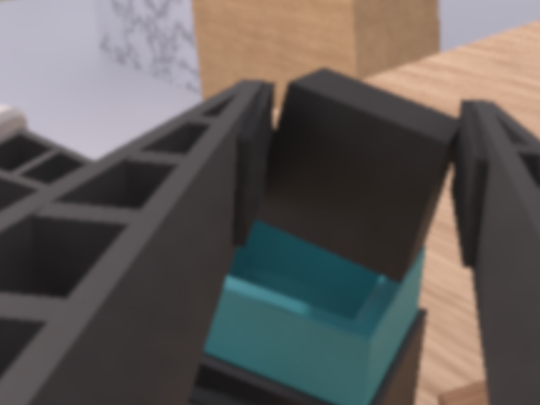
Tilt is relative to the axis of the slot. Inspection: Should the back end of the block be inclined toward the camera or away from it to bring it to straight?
The back end should be inclined 7.6° toward the camera.
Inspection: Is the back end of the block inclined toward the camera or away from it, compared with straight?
The back end is inclined 7.6° away from the camera.
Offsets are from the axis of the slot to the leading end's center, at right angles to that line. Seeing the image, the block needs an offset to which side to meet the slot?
The left
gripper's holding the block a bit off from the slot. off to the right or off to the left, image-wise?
to the right
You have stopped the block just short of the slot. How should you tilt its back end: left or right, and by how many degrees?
Left, 11.8°
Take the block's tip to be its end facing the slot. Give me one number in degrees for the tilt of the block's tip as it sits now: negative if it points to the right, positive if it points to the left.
+11.8°
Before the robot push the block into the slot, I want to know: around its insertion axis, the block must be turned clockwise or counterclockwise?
Clockwise
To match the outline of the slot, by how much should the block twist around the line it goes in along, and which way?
Clockwise, 2.5°.
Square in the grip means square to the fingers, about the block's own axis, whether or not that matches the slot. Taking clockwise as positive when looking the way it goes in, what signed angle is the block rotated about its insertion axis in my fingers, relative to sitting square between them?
16.3°
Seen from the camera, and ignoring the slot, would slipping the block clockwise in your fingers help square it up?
No
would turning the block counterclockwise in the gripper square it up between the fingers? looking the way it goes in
yes
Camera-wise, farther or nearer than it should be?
Nearer
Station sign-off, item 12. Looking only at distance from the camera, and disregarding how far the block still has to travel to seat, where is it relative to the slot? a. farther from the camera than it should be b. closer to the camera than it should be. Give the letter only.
b
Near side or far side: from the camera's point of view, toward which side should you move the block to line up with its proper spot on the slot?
Far side
